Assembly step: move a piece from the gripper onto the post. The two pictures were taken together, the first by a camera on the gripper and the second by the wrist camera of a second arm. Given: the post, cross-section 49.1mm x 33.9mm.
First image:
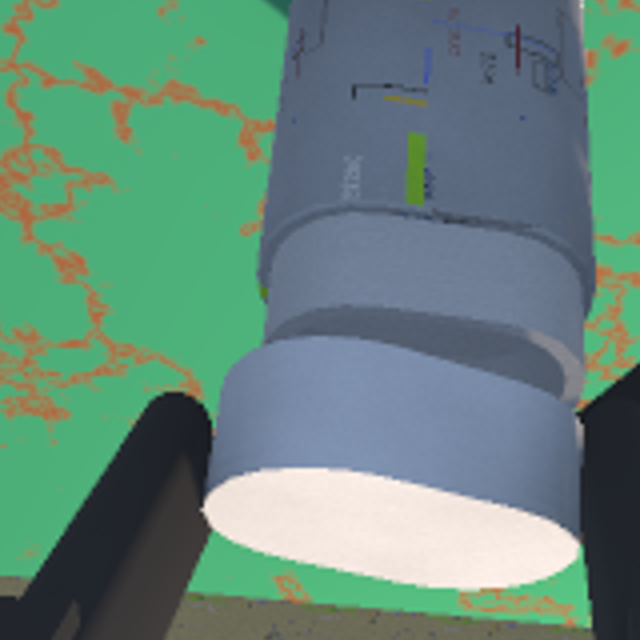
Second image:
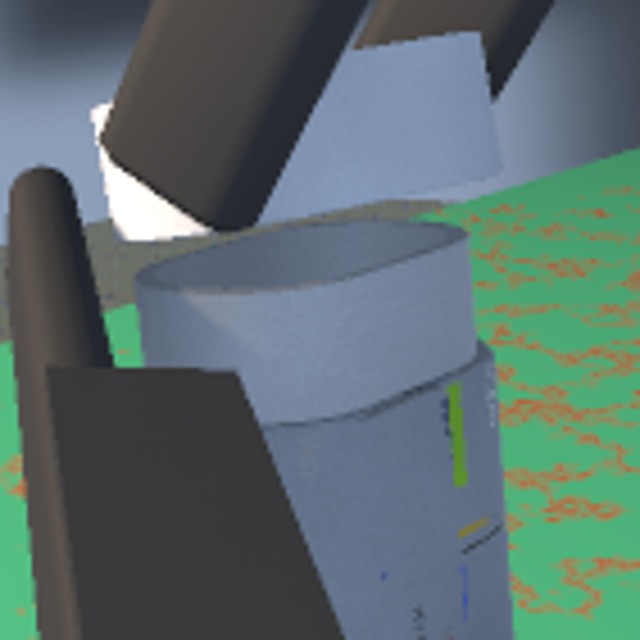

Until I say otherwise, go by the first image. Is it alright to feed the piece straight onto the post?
No. Tilt the piece's tail end 2° to the right and 7° nearer to the camera, pivoting on its leading end. Turn it 15° anticlockwise, as seen from its tail end. Shift the piece 3 mm to the right. Then push it straight on.
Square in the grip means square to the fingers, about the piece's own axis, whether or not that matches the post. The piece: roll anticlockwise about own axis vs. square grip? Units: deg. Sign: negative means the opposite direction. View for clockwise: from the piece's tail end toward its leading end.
-27
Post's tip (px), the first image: [423, 381]
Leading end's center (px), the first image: [404, 415]
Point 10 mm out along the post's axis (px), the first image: [421, 437]
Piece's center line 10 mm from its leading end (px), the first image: [399, 476]
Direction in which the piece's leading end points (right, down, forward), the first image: [0.06, -0.92, 0.39]
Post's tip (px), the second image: [299, 253]
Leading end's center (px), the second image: [304, 206]
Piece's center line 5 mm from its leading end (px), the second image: [298, 172]
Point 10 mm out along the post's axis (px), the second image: [292, 183]
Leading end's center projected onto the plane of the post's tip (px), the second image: [308, 249]
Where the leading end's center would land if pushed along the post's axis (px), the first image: [406, 381]
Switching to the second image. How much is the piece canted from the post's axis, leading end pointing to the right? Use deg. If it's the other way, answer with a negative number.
5
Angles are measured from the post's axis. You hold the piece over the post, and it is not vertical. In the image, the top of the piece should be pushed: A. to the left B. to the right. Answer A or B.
B
